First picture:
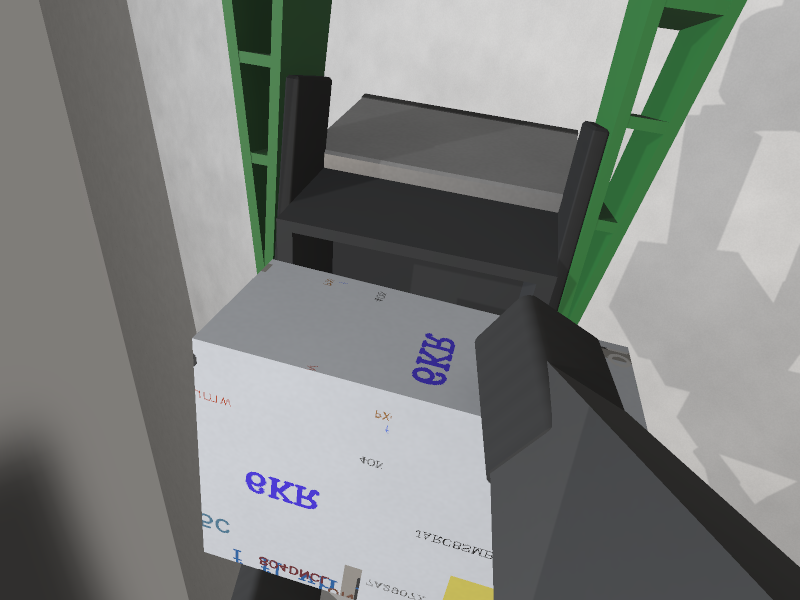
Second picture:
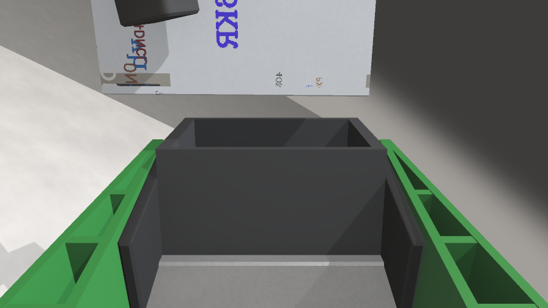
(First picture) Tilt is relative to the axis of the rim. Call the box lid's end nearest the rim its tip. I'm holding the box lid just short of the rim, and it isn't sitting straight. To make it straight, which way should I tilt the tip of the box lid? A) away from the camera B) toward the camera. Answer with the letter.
B
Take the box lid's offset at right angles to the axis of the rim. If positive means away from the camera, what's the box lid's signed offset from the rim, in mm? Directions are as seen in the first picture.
+3.7 mm
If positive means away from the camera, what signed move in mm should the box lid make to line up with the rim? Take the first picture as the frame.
-3.7 mm
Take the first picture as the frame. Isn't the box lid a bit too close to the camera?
No
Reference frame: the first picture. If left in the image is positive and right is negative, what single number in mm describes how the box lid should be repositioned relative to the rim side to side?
+7.3 mm
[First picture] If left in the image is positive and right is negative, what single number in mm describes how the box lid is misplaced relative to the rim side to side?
-7.3 mm
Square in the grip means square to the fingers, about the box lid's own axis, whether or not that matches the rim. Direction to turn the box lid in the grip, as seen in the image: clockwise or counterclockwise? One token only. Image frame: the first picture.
clockwise
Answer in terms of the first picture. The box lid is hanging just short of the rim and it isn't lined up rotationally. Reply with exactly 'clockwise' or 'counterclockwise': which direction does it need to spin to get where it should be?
counterclockwise
